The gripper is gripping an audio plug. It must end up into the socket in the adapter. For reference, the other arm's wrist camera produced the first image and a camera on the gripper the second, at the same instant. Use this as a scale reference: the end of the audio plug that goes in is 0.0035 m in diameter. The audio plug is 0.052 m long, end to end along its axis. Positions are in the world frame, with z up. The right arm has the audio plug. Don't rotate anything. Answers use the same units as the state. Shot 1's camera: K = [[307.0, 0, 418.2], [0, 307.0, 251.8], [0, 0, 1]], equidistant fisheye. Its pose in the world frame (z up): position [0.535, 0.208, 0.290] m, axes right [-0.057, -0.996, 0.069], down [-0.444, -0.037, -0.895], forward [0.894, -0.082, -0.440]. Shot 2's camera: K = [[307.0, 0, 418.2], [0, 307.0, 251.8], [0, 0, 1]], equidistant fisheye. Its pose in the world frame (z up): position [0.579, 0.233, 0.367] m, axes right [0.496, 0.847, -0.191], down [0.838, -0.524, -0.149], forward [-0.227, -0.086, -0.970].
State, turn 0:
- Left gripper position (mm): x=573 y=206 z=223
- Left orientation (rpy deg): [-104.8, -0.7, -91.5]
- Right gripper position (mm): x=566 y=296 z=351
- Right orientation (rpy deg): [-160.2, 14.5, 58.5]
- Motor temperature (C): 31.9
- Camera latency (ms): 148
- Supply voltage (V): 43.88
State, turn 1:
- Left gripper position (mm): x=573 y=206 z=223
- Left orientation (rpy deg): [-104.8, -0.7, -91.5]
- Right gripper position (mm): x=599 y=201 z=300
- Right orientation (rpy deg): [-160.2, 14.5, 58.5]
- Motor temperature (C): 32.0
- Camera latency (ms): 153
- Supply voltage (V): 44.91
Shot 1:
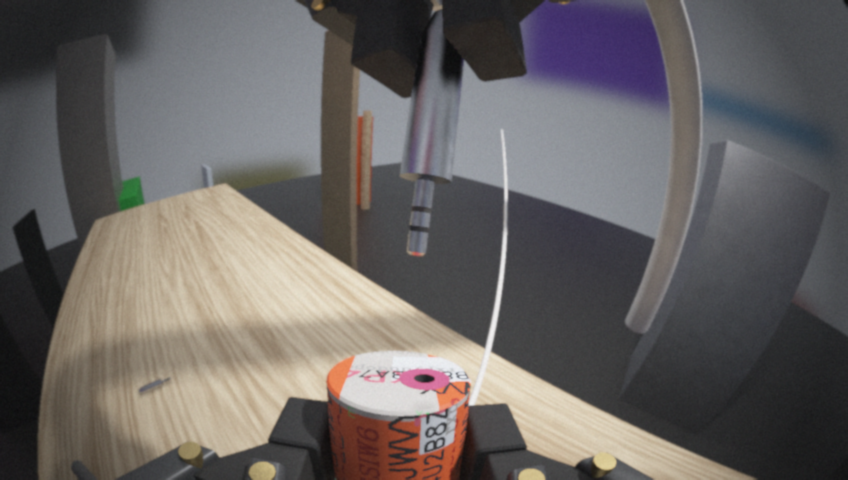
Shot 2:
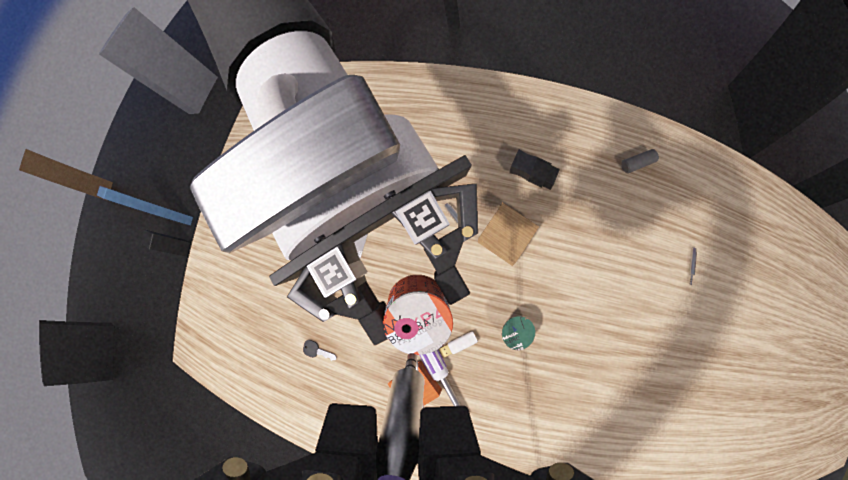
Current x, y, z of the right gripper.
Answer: x=599 y=201 z=300

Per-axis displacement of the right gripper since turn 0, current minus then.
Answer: x=33 y=-95 z=-51

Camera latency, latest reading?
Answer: 153 ms
